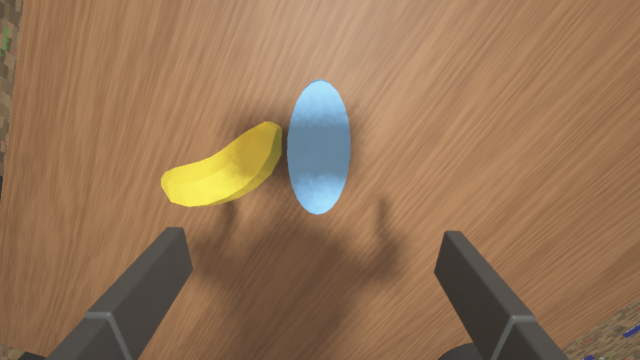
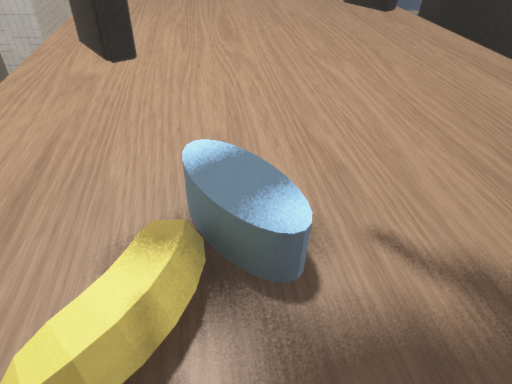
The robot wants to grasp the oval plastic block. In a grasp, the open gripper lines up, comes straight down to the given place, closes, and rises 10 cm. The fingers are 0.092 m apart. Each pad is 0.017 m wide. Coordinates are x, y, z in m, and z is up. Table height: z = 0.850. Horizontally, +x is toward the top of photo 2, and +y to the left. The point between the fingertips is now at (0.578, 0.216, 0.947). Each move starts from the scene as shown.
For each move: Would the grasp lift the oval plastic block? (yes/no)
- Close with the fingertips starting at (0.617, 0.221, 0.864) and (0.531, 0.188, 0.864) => no
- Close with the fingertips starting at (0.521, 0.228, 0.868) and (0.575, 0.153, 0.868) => no
